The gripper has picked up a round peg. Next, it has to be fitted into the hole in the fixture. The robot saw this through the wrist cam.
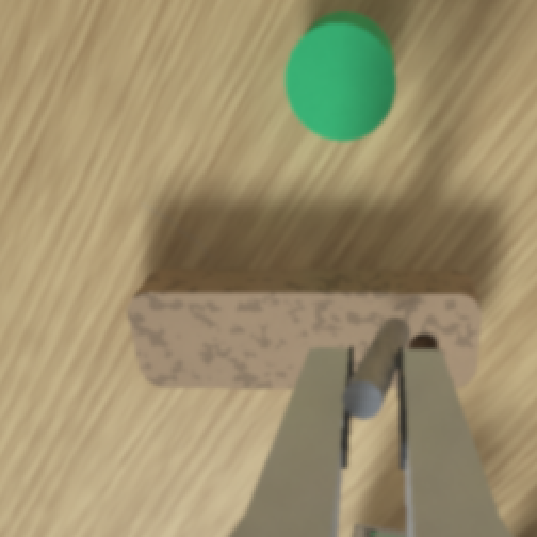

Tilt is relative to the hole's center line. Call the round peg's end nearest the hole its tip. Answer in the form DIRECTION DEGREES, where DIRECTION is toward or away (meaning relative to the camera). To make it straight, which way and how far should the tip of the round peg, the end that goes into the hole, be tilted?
toward 15
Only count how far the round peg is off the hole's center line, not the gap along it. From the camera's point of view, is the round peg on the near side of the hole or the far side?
The near side.
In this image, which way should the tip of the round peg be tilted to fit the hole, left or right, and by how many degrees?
Left, 7 degrees
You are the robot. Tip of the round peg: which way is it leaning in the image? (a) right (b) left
a
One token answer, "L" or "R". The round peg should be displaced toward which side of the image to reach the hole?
R
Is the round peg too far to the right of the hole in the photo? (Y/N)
N
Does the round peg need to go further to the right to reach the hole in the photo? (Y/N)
Y
